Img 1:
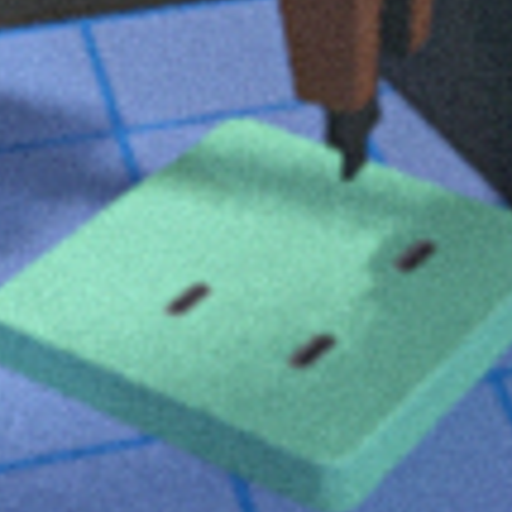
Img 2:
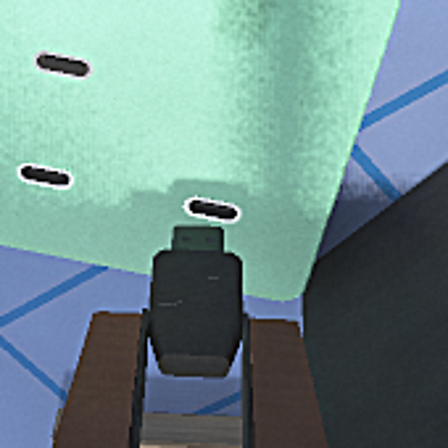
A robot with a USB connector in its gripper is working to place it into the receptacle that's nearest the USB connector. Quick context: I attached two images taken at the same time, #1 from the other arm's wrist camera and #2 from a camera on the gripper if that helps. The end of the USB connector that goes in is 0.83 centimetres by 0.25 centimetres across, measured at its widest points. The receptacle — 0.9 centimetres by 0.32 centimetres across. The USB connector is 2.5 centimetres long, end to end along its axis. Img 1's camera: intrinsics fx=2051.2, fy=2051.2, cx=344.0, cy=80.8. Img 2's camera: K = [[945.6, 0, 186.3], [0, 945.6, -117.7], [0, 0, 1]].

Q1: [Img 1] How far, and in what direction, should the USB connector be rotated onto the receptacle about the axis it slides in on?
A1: 9 degrees clockwise

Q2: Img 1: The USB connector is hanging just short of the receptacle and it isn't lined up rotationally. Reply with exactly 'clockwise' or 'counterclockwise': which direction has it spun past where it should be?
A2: counterclockwise

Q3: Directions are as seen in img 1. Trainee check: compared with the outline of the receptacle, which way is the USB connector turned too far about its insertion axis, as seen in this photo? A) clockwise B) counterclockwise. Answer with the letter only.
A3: B

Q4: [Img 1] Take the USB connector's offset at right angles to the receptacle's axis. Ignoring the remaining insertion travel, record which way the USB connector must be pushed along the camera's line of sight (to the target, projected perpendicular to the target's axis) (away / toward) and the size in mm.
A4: Toward, 3 mm

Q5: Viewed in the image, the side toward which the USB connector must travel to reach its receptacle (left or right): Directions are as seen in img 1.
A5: Right

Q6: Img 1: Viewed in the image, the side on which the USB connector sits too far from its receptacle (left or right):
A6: Left

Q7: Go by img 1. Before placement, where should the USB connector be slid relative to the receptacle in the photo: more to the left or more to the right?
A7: It should be slid more to the right.
